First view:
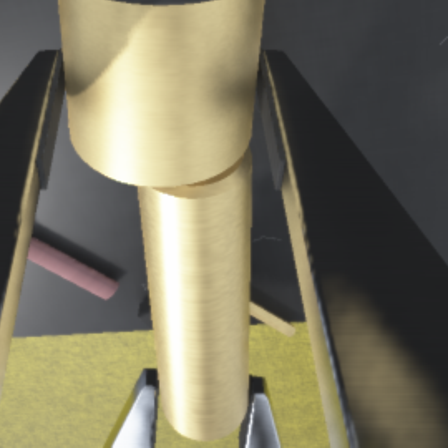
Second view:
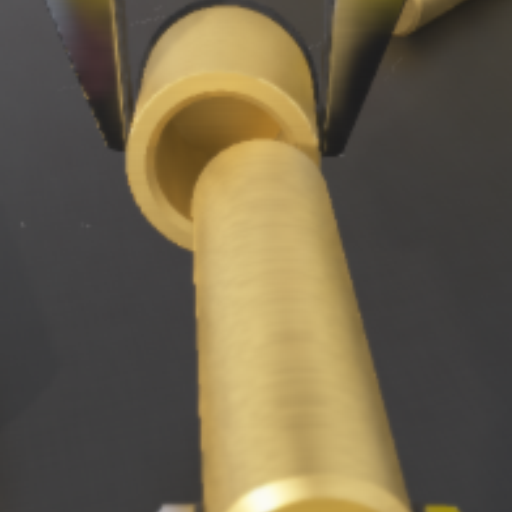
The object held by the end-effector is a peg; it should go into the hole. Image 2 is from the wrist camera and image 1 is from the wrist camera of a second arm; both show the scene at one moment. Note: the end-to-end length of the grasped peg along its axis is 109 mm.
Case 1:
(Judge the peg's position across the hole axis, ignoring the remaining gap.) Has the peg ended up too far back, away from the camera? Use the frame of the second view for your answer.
Yes
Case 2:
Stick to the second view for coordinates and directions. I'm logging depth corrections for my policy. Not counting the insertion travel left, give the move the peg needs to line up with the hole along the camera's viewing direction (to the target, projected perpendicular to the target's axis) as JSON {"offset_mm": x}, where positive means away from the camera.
{"offset_mm": -2}
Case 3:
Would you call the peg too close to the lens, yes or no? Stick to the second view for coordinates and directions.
No
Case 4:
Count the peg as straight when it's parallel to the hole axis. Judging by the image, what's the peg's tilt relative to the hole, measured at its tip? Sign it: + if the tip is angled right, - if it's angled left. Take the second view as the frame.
-4°
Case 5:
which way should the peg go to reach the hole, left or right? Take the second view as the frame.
left
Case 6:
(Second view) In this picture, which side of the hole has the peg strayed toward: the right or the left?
It has strayed toward the right.
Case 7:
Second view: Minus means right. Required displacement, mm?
8 mm
